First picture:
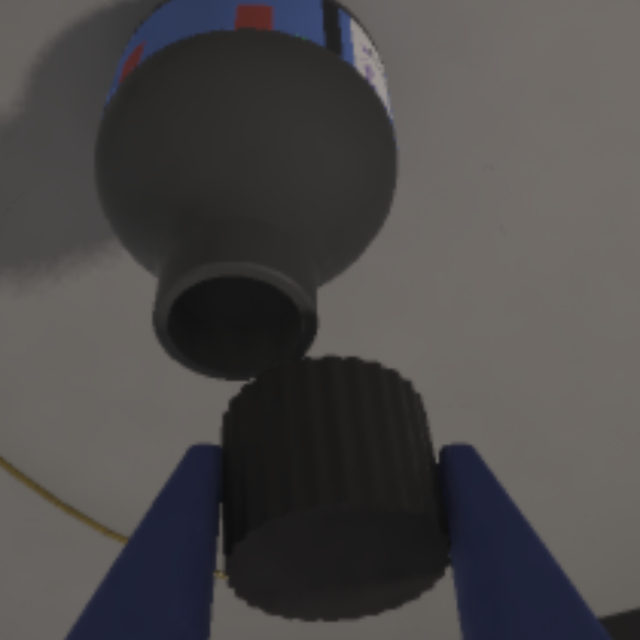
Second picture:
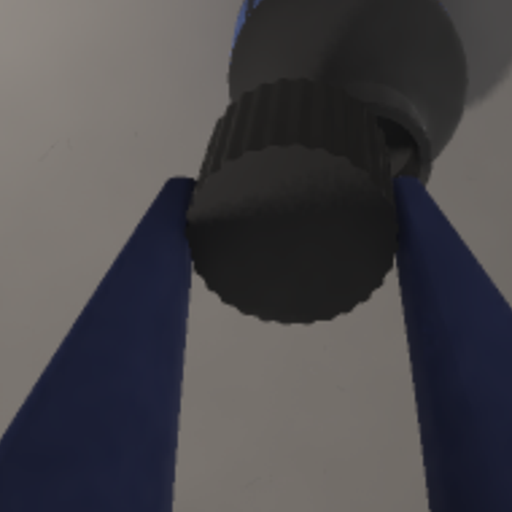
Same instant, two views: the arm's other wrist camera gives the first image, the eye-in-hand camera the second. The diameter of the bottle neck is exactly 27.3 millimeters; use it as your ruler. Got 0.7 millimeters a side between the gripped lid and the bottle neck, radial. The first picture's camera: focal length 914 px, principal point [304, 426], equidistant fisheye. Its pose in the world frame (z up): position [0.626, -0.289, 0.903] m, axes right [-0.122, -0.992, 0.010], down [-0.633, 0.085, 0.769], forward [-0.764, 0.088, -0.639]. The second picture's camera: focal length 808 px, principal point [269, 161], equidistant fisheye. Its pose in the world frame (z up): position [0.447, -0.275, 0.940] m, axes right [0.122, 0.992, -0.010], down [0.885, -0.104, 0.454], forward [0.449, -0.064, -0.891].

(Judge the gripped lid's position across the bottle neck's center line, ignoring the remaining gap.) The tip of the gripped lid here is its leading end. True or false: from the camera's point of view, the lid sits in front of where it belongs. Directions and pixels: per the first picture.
False
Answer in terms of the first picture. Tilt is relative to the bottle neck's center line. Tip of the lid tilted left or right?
Left
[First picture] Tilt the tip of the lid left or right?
Right
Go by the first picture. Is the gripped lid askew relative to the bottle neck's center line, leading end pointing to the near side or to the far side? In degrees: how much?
0°
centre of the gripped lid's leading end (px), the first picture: [323, 426]
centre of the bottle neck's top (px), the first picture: [234, 327]
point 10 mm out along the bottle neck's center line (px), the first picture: [232, 371]
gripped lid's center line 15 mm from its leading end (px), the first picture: [332, 503]
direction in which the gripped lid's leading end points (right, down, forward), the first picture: [-0.07, -0.76, 0.64]
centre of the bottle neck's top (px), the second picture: [366, 165]
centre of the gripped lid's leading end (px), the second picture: [298, 162]
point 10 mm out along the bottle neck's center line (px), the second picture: [371, 189]
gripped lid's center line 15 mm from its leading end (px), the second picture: [294, 203]
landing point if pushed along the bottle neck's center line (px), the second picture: [296, 128]
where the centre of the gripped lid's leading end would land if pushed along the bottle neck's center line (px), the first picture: [321, 360]
